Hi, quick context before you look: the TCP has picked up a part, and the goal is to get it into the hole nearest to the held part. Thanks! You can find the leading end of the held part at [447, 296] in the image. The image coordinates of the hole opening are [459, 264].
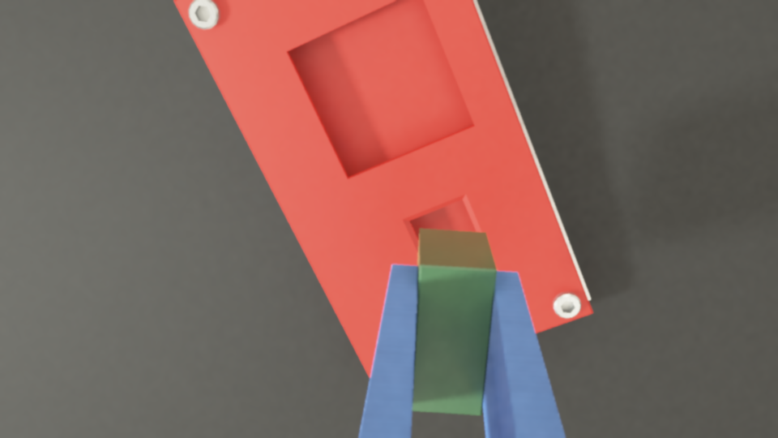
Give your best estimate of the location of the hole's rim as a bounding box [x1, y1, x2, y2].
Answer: [409, 200, 507, 323]

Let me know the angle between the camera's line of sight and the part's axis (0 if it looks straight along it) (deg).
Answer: 25

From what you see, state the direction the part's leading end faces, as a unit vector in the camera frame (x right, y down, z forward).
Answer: [0.04, -0.31, 0.95]

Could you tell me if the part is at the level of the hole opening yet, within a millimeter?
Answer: No

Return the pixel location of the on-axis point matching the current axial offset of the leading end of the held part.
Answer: [464, 314]

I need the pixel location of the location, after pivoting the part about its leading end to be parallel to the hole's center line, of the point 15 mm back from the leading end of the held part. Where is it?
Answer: [449, 330]

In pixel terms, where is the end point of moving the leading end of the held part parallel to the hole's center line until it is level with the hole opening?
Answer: [444, 248]

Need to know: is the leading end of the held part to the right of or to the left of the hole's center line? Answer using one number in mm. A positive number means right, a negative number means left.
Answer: -3.4

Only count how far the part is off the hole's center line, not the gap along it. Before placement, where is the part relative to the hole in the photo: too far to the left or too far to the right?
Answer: It's too far to the left.

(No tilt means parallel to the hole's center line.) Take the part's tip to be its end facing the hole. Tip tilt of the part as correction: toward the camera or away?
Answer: As correction, the tip should be tilted 2° toward the camera.

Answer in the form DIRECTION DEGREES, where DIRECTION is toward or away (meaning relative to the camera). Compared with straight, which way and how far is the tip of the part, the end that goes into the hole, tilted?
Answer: away 2

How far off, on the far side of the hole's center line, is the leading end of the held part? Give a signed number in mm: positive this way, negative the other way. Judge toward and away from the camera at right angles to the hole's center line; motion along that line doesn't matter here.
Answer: -4.7

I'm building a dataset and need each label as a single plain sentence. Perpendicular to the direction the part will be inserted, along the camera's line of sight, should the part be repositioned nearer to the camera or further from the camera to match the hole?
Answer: It should be repositioned further from the camera.

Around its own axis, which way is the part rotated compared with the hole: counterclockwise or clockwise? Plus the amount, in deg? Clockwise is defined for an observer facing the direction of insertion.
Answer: 27 degrees clockwise
